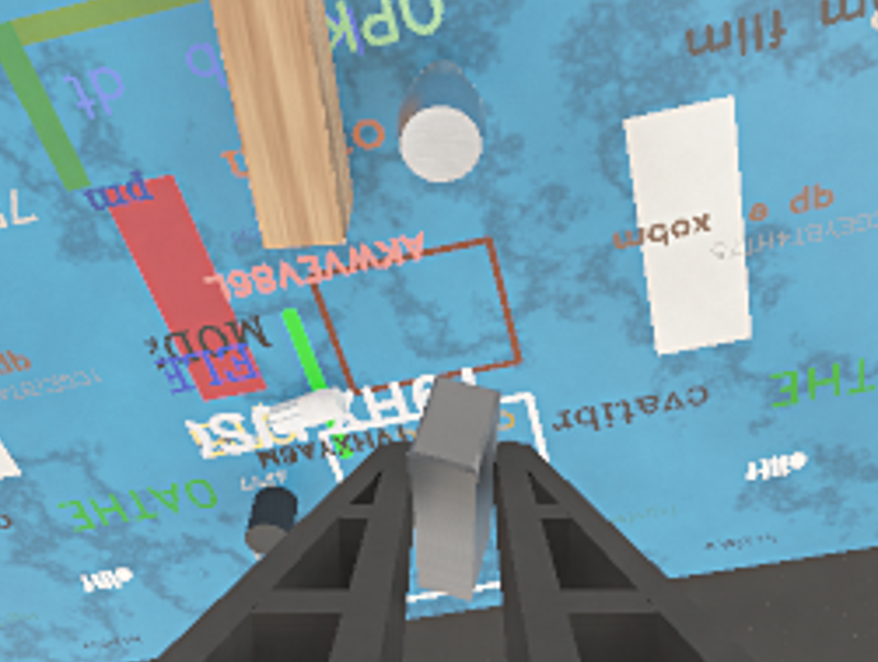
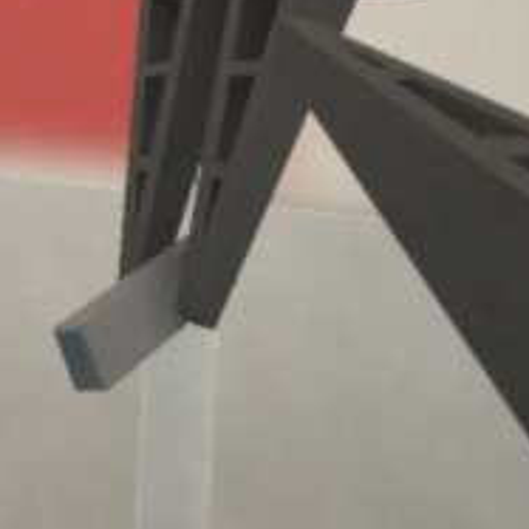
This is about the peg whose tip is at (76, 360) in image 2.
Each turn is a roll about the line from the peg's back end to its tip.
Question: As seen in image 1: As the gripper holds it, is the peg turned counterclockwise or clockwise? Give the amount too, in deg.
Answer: clockwise, 16°

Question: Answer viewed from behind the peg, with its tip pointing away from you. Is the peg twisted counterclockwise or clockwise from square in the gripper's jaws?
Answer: clockwise
